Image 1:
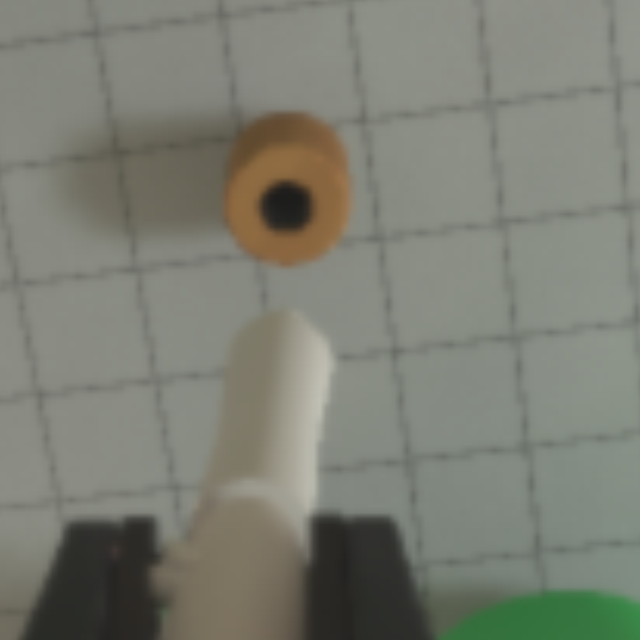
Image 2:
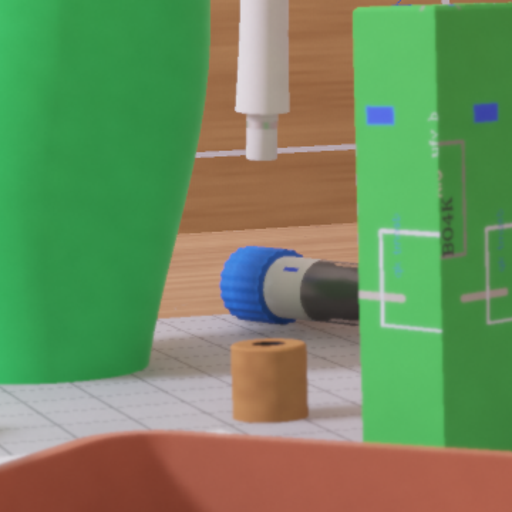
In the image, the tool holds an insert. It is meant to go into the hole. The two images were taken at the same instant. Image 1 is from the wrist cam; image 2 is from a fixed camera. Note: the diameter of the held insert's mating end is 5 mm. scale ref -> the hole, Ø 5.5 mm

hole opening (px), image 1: (286, 207)
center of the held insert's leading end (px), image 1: (283, 335)
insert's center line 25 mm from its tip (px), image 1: (267, 436)
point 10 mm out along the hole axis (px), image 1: (285, 242)
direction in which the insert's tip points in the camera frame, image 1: [0.08, -0.32, 0.94]
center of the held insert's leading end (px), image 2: (261, 158)
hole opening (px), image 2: (268, 343)
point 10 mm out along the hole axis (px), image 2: (266, 281)
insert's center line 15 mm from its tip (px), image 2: (263, 66)
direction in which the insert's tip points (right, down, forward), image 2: [-0.02, 0.99, 0.13]
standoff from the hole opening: 30 mm
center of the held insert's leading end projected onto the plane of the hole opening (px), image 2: (266, 342)
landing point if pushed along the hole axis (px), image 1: (287, 221)
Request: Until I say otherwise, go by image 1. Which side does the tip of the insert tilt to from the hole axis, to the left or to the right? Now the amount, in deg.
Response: 2° right
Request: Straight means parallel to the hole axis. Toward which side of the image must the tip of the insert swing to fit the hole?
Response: Left
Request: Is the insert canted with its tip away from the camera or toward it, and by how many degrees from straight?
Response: Tip away from the camera, 4°
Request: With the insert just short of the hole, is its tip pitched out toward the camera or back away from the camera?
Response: Back away from the camera
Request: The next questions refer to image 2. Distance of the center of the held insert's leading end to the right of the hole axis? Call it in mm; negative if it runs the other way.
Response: 0
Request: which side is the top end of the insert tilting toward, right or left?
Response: right
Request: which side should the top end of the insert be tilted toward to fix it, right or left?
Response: left
